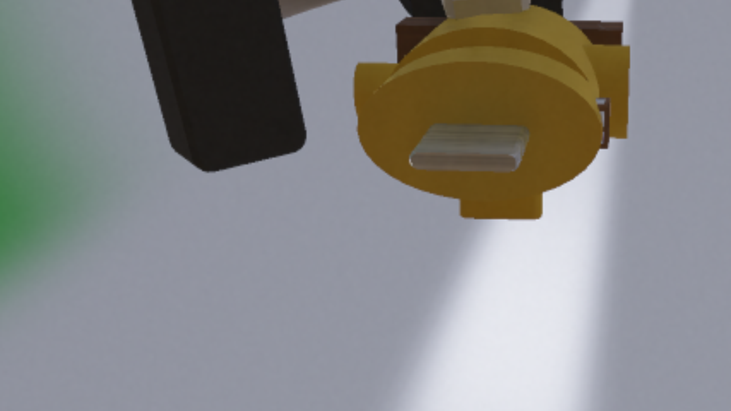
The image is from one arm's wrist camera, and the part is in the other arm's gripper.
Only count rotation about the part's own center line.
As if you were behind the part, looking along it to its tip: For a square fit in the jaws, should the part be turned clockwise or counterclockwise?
Clockwise
